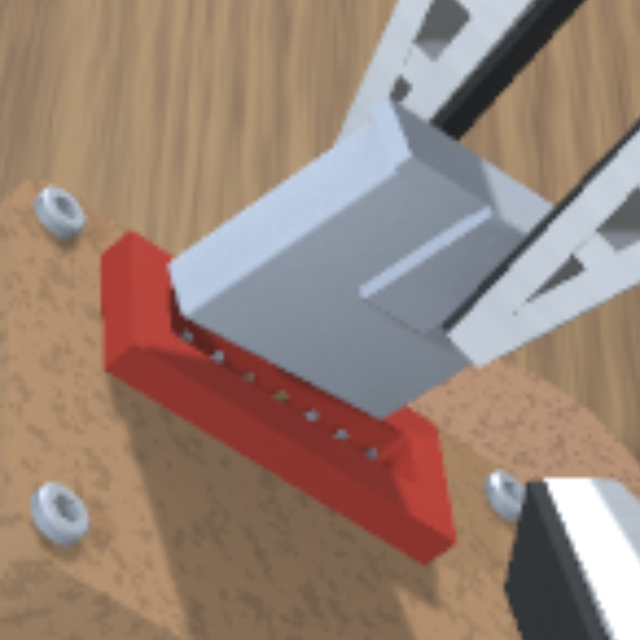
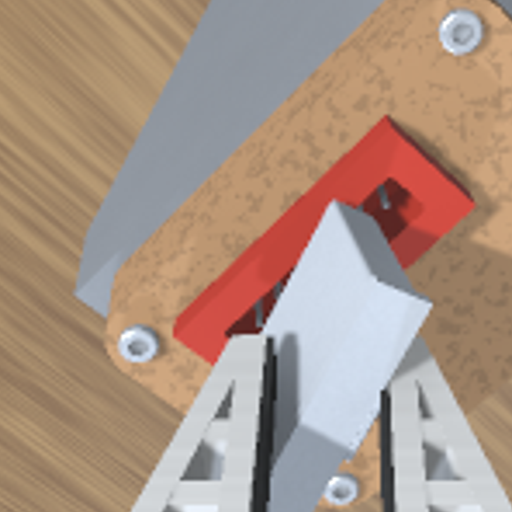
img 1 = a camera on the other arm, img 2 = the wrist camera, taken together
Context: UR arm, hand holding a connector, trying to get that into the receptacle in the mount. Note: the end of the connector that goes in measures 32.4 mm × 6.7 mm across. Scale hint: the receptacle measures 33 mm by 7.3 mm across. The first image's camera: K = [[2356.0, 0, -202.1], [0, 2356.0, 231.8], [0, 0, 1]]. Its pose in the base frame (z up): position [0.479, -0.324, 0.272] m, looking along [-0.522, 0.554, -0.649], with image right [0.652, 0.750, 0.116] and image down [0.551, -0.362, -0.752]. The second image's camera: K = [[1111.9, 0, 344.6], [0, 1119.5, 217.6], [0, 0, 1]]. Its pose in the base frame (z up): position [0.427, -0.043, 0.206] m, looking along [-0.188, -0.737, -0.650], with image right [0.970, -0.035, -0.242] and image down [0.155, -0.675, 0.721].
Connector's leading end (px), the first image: (276, 345)
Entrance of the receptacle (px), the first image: (294, 386)
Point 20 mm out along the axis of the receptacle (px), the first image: (439, 271)
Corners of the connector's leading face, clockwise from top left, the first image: (164, 262), (363, 370), (382, 422), (180, 317)
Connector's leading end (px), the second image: (298, 309)
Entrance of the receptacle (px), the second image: (322, 272)
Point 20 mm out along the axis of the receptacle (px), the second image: (338, 355)
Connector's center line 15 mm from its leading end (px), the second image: (316, 363)
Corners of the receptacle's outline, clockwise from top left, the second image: (222, 334), (390, 175), (427, 208), (260, 362)
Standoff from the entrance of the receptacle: 3 mm
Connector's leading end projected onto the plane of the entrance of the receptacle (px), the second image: (297, 297)
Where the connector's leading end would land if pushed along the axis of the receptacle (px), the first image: (255, 362)
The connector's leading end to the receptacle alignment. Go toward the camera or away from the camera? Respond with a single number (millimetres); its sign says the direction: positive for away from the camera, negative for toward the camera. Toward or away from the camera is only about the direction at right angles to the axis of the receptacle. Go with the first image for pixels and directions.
3
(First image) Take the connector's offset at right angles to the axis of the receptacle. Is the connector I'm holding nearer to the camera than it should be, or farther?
It's nearer than it should be.
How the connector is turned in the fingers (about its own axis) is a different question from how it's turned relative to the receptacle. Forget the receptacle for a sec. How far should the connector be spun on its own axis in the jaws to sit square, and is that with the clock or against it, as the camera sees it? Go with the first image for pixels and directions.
28 degrees against the clock
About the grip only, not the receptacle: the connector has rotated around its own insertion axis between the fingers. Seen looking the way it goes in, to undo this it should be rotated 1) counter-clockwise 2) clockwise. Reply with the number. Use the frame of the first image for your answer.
1
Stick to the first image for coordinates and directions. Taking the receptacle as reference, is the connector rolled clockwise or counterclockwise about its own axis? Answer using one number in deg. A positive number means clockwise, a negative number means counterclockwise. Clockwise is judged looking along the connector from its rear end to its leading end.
-16
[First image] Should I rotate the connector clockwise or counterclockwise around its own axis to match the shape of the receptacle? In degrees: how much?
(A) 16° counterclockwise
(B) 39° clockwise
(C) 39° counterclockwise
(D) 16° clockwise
D
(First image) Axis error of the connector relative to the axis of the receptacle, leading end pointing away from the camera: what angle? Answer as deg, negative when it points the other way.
-4
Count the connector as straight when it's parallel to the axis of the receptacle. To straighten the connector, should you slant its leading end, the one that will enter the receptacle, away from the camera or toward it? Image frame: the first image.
away
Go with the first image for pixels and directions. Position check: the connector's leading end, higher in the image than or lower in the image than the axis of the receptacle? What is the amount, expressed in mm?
Higher, 4 mm
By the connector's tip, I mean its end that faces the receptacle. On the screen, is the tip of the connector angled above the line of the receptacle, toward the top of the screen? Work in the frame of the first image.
Yes
